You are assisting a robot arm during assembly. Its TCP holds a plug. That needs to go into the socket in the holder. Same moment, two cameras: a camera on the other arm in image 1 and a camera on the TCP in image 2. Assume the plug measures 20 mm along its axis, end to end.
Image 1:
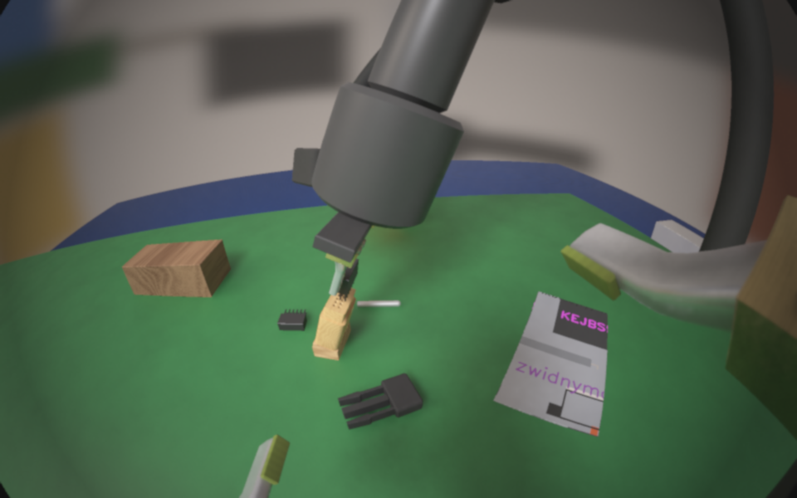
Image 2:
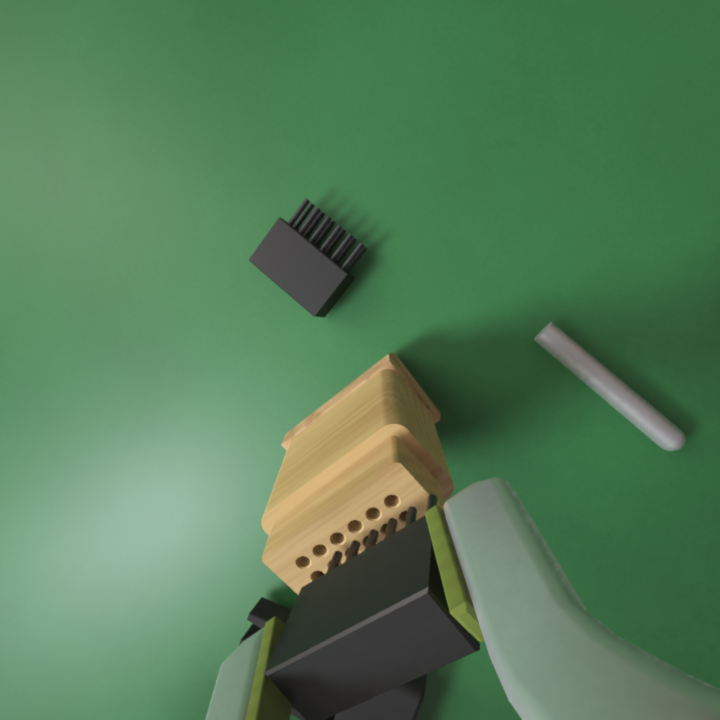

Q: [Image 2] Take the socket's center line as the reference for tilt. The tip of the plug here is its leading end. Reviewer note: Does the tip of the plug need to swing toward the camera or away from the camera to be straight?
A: The tip needs to swing 3° toward the camera.

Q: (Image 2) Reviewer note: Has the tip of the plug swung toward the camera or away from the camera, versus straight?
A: The tip has swung 3° away from the camera.

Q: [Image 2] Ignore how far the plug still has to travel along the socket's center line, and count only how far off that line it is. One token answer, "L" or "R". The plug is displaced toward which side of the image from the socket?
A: R

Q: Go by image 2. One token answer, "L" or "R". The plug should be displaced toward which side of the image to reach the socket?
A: L

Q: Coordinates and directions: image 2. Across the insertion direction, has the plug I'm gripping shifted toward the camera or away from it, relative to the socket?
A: It has shifted toward the camera.

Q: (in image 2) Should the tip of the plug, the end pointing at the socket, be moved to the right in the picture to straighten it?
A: No
